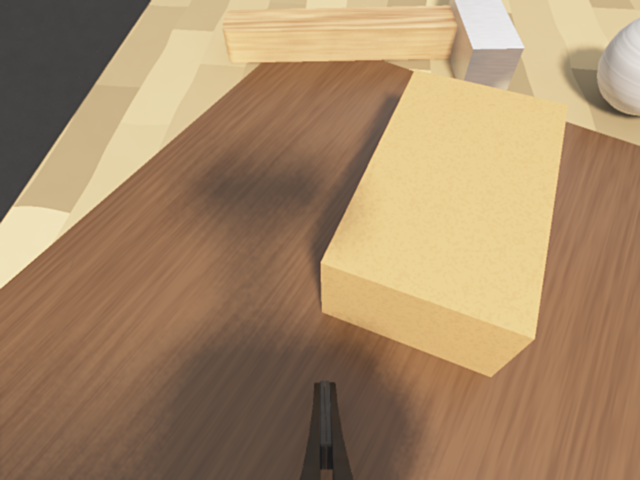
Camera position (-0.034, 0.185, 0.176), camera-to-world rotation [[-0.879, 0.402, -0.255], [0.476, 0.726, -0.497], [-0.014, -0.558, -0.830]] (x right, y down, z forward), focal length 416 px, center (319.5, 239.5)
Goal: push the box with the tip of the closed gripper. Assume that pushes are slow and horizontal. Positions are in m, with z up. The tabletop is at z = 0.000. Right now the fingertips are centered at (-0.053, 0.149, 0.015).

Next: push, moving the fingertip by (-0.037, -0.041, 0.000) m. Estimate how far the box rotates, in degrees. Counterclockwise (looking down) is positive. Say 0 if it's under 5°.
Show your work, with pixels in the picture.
The push goes from (325, 390) to (353, 267).
In the picture, it goes mostly up.
The center of mass is at (448, 205). Projected to the push's height, it's at (444, 214).
The push's line passes left of the center of mass.
Pushing up, left of the center of mass, turns it clockwise.
Answer: -9
